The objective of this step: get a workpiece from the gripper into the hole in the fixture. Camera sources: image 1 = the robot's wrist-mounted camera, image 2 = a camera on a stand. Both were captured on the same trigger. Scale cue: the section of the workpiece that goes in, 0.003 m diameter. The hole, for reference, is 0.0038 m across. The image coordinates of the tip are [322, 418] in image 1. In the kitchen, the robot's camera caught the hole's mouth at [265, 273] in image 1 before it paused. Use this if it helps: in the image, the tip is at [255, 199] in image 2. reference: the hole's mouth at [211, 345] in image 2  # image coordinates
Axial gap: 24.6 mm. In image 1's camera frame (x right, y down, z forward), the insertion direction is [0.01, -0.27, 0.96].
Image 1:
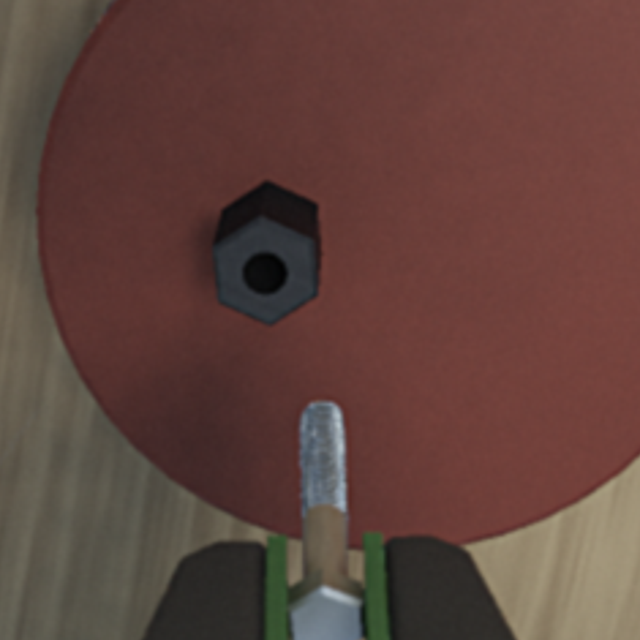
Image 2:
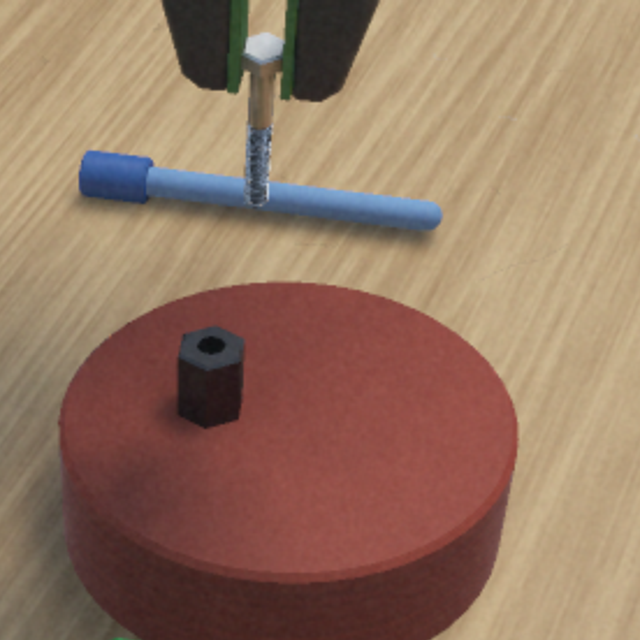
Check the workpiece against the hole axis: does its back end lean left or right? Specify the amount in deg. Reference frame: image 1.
Right, 3°

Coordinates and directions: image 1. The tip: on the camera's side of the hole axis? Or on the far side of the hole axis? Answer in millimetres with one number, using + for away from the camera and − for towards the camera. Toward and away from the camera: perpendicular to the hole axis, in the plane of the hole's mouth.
1

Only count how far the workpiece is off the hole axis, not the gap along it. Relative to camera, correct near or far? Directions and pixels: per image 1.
Near

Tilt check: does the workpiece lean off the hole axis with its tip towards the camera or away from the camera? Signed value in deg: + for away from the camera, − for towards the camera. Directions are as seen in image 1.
-9
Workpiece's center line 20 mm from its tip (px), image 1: [326, 598]
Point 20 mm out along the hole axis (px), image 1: [250, 366]
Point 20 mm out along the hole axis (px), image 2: [214, 217]
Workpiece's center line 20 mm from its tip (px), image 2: [263, 65]
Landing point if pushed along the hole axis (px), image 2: [248, 359]
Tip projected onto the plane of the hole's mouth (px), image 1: [330, 296]

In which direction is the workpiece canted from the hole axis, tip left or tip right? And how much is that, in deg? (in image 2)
0°
